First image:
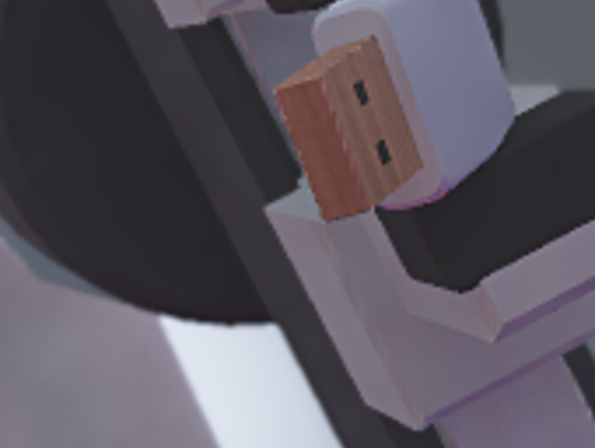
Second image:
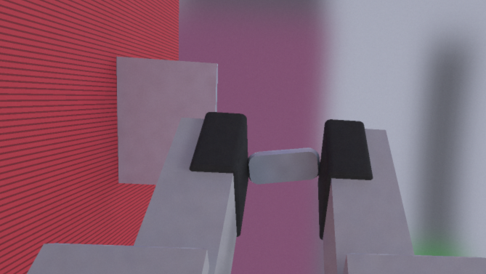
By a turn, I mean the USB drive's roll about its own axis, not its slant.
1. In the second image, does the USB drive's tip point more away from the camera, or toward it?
Away
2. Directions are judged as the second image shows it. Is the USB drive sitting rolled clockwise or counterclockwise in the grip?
Counterclockwise
